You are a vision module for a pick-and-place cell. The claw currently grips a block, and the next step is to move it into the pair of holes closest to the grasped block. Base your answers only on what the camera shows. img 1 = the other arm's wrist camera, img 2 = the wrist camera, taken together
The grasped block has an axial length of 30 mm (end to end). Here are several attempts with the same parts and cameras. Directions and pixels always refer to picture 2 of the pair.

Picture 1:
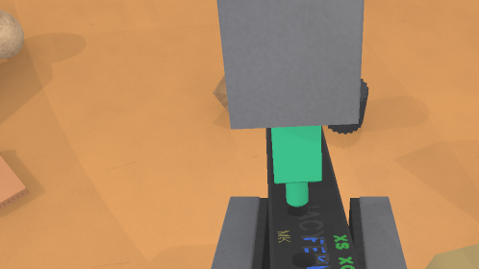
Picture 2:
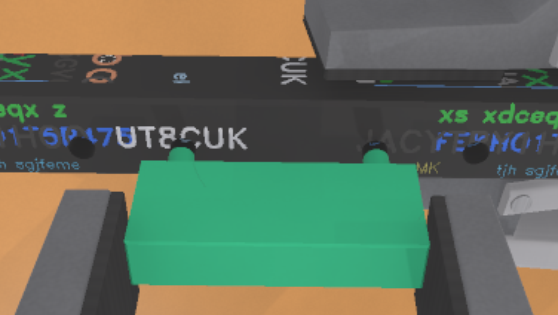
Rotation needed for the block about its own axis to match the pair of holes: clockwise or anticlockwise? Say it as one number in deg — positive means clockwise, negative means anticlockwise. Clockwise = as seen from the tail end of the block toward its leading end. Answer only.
0
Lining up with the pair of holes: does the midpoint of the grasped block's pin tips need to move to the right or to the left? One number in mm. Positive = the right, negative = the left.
0.0
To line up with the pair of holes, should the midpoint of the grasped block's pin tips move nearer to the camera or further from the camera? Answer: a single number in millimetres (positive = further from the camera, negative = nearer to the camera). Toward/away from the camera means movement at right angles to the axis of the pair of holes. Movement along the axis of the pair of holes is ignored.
0.0

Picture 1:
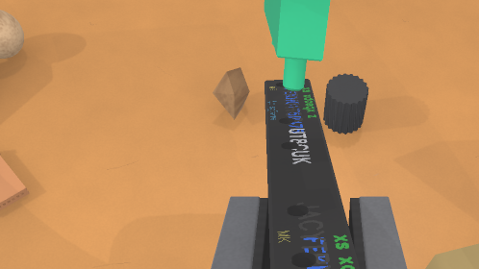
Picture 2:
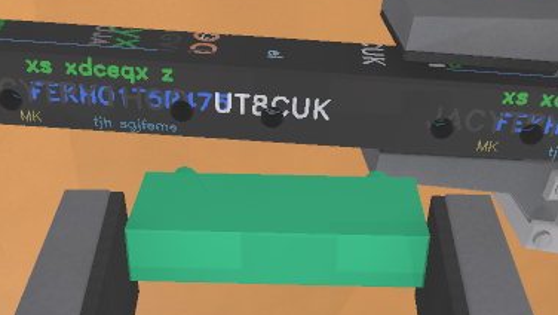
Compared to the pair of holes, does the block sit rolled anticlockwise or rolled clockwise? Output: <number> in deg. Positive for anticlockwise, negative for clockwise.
+3
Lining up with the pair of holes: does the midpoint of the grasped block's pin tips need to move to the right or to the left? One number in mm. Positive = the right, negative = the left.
+15.4
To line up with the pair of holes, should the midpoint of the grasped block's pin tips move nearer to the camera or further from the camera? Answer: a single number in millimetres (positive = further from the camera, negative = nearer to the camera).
+1.2

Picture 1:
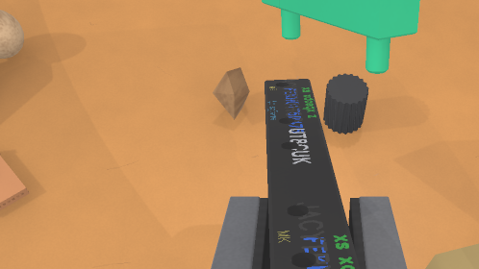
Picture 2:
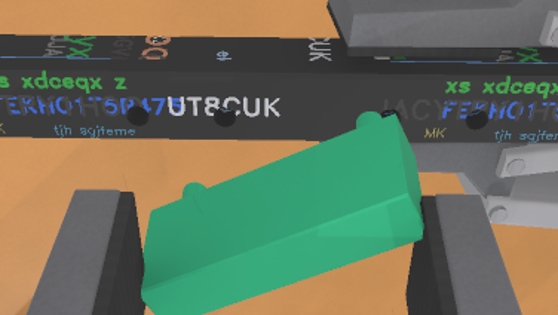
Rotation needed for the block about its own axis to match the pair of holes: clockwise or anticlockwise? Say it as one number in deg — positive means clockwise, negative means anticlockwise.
+27
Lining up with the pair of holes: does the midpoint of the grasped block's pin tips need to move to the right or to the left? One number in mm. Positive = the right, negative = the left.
+5.7
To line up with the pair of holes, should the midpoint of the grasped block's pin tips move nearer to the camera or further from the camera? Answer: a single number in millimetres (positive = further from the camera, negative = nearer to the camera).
+9.9

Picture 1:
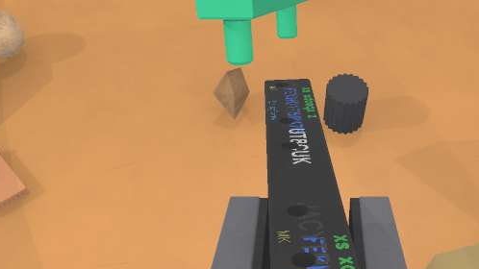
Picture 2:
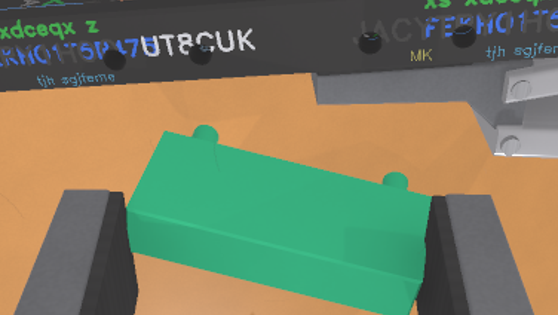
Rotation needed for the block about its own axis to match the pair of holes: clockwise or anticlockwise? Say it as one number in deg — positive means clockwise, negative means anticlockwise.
-16
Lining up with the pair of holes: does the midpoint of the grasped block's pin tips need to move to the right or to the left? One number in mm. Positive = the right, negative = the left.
-6.3
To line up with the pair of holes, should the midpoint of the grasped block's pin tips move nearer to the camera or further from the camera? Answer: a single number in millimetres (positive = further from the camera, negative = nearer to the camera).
-3.4

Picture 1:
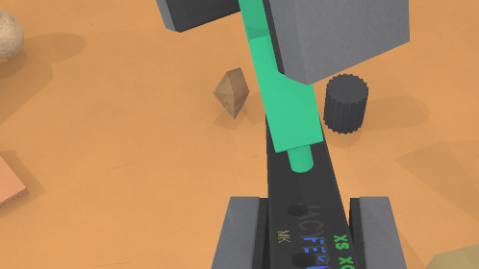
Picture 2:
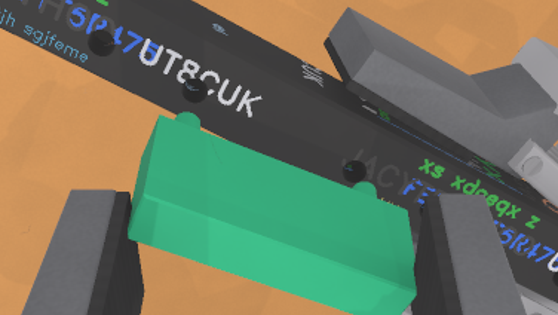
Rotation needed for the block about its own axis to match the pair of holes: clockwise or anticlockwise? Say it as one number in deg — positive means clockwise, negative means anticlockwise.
+4
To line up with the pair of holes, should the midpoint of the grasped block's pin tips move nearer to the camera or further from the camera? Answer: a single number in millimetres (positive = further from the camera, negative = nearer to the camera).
0.0

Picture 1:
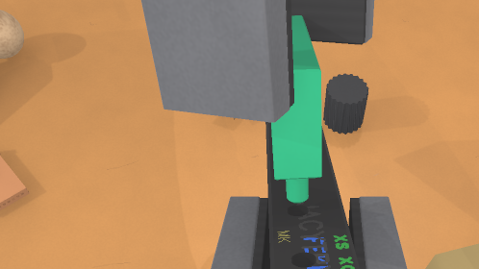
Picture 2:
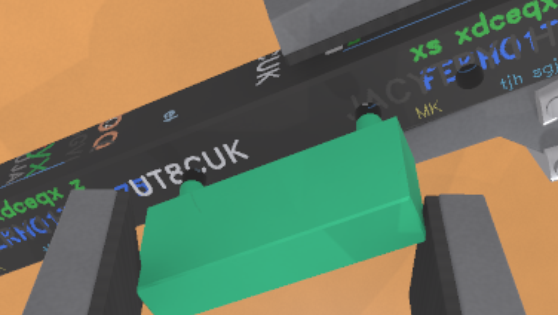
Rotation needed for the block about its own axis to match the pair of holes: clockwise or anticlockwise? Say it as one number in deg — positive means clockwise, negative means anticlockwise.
0
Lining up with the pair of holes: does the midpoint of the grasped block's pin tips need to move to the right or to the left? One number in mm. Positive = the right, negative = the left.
0.0
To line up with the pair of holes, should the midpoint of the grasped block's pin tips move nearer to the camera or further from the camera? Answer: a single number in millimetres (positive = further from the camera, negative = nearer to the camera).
+0.1
